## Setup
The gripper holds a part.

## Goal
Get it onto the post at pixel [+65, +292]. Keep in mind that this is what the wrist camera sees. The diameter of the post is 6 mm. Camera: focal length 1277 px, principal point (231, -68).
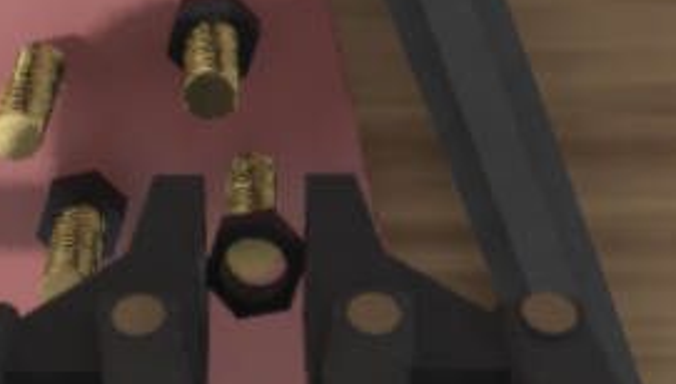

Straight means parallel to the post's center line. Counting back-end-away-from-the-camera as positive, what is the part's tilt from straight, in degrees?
-14 degrees
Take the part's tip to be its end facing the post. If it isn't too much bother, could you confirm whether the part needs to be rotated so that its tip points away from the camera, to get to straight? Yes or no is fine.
No
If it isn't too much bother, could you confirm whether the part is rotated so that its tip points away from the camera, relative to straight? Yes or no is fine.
Yes
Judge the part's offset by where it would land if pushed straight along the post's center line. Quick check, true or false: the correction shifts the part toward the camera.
False
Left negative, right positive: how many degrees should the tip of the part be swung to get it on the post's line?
-6°
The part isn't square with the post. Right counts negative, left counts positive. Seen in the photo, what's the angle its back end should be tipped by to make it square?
-6°
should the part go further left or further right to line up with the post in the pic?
further left
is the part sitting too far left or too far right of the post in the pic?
too far right
